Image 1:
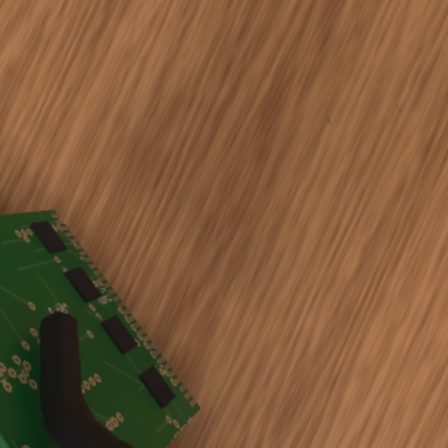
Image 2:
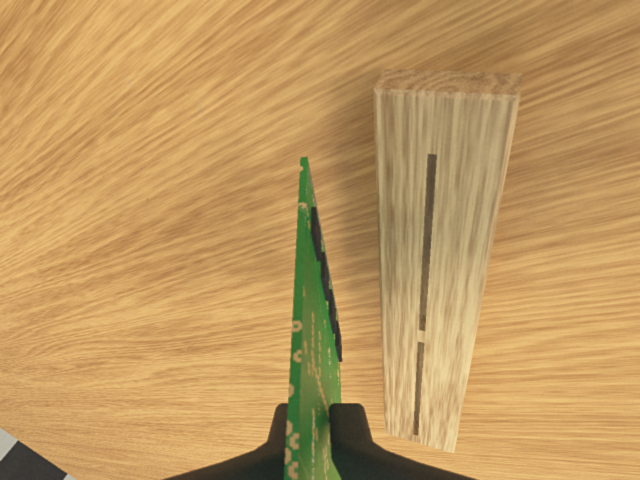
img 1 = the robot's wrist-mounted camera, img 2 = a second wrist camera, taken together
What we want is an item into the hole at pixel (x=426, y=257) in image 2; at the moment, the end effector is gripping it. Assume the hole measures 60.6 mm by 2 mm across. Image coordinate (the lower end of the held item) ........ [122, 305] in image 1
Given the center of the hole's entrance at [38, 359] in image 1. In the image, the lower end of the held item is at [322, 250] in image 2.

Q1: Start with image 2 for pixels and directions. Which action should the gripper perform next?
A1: Swing the item's tail end 21° left, pivoting on its leading end. Move the item 25 mm right and 6 mm closer to the camera. Then guide it straight in.

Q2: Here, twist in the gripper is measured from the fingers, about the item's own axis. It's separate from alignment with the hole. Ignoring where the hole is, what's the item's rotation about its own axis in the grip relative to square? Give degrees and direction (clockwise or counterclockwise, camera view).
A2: 8° counterclockwise
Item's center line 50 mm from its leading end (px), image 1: [21, 352]
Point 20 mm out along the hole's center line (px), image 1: [23, 368]
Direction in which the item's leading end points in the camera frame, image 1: [0.47, -0.05, 0.88]
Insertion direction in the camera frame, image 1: [0.16, 0.10, 0.98]
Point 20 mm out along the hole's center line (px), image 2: [408, 316]
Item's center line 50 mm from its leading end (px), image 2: [323, 445]
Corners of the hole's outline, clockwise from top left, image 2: [427, 155], [436, 156], [425, 330], [418, 328]
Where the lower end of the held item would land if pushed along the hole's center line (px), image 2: [330, 236]
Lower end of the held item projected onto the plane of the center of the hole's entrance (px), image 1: [123, 305]

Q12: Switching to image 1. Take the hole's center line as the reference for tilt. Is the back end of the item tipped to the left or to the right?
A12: left

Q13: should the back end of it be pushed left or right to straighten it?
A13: right

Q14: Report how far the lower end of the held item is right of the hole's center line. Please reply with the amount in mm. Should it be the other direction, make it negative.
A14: +22

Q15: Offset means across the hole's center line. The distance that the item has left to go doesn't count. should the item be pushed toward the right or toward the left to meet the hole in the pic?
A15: toward the left

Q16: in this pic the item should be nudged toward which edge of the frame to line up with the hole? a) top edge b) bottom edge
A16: b

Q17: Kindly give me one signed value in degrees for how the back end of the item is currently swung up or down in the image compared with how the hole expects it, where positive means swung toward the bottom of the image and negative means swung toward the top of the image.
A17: +8°

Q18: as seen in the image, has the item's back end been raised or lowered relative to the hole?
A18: it's been lowered.
